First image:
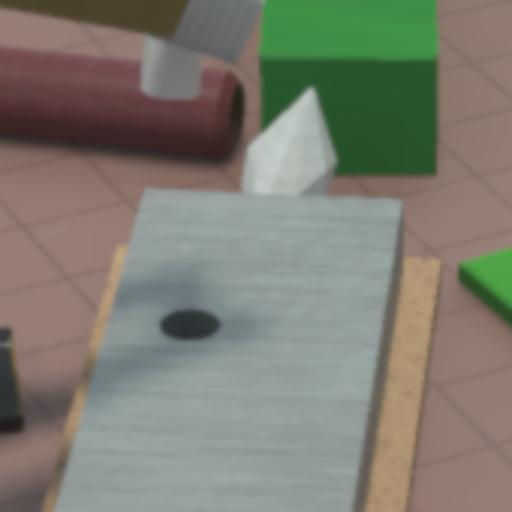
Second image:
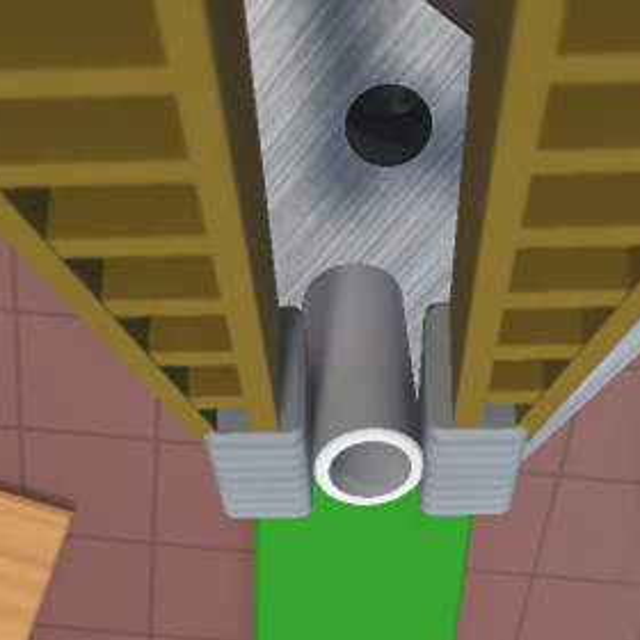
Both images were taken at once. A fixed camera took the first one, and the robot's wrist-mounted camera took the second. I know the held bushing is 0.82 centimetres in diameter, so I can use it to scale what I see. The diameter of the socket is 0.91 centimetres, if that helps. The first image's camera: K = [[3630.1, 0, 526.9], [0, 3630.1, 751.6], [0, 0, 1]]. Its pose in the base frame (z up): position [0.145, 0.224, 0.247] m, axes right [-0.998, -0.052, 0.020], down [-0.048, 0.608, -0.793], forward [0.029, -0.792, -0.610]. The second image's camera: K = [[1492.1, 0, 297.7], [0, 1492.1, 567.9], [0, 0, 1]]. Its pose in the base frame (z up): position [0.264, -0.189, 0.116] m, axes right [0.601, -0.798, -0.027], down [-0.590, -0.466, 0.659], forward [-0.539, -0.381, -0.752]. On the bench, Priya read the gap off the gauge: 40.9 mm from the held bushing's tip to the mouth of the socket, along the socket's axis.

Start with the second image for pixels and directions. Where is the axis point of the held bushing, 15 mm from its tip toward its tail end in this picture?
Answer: (366, 435)
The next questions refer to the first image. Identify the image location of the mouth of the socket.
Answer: (190, 325)
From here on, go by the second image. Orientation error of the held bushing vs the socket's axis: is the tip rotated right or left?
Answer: Left
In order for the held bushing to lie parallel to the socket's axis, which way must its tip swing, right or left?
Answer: Right
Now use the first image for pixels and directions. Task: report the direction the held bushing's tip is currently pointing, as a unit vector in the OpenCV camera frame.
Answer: [-0.12, 0.87, 0.47]
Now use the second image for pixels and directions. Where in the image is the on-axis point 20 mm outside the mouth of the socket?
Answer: (392, 219)
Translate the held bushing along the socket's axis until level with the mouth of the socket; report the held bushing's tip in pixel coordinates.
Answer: (352, 91)
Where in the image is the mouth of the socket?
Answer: (388, 126)
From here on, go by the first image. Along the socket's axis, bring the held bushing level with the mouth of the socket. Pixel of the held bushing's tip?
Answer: (181, 343)
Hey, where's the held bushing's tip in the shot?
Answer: (170, 90)
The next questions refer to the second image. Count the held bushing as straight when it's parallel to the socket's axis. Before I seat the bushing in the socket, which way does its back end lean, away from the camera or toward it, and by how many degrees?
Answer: Away from the camera, by 10.0 degrees.
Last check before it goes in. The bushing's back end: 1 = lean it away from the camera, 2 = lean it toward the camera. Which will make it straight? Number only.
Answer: 2
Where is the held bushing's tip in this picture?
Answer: (352, 302)
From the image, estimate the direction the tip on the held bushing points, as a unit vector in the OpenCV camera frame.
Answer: [-0.05, -0.78, 0.63]
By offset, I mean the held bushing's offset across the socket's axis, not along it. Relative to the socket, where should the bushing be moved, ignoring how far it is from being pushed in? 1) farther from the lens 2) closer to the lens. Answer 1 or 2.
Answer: 1
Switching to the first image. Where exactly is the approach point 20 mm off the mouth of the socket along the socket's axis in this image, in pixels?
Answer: (184, 204)
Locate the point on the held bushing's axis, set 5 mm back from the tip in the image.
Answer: (172, 55)
